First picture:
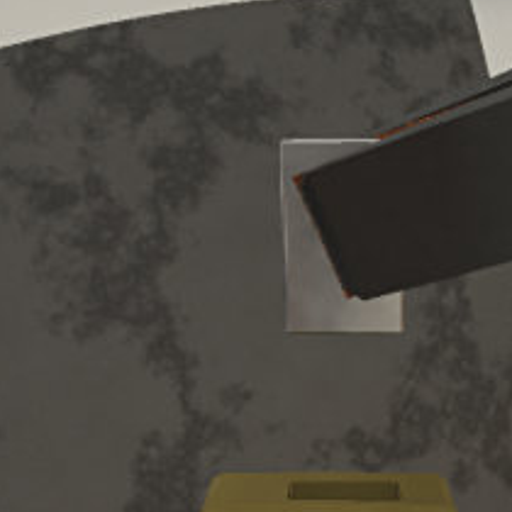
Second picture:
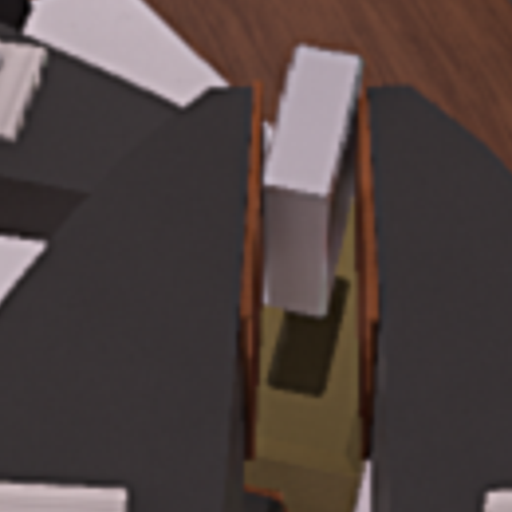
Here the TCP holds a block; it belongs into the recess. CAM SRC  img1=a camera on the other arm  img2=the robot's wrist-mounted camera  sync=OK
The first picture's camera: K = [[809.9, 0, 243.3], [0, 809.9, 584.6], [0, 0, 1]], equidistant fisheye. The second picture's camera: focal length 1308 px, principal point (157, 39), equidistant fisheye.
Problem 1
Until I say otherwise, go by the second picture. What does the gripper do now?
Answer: It's lined up and straight, so push it straight in.

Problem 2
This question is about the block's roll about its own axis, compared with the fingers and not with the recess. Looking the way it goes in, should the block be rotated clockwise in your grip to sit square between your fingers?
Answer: No
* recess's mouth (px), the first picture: (344, 490)
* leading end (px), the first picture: (344, 330)
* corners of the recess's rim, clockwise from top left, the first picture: (289, 481), (398, 481), (402, 500), (287, 500)
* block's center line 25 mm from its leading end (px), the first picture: (340, 151)
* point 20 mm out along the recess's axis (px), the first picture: (344, 359)
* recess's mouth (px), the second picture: (309, 331)
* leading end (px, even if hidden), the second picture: (310, 247)
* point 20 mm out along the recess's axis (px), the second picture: (309, 263)
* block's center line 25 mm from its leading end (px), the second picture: (312, 127)
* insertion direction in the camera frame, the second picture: [0.10, 0.58, 0.81]
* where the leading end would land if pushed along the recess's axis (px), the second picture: (309, 332)
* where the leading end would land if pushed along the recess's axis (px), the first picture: (344, 490)
